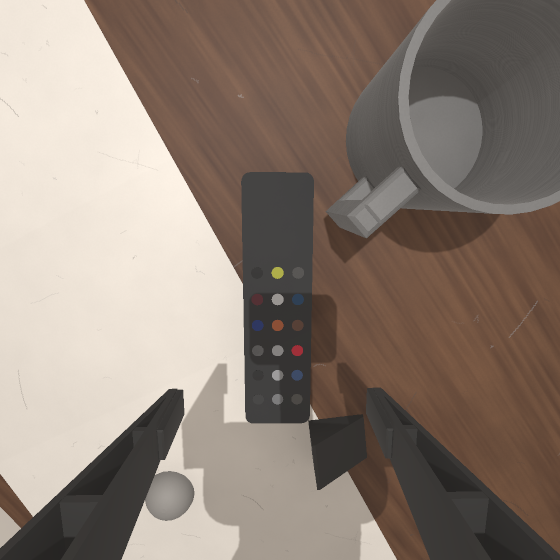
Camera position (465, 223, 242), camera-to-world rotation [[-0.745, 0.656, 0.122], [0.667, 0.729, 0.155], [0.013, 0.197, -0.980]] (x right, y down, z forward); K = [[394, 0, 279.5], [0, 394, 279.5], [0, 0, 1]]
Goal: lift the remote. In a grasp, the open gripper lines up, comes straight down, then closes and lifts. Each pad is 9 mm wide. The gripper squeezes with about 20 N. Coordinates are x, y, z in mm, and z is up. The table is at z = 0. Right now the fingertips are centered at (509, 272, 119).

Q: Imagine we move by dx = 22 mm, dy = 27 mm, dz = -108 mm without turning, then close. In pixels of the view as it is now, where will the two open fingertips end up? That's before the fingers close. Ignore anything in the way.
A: (229, 366) and (328, 365)

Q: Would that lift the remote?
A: Yes

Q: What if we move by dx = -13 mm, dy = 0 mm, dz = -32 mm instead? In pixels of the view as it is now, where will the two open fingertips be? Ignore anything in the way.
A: (223, 343) and (371, 343)

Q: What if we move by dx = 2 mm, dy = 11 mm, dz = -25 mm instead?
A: (214, 391) and (366, 390)

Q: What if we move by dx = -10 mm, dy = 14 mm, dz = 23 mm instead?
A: (226, 454) and (442, 452)

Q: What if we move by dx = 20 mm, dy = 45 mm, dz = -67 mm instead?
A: (246, 419) and (362, 418)

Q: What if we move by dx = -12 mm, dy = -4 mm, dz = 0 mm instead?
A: (200, 372) and (385, 371)

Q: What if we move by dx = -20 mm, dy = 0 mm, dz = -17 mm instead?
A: (232, 345) and (396, 344)

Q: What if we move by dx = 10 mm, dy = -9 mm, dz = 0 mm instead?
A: (144, 400) and (327, 399)
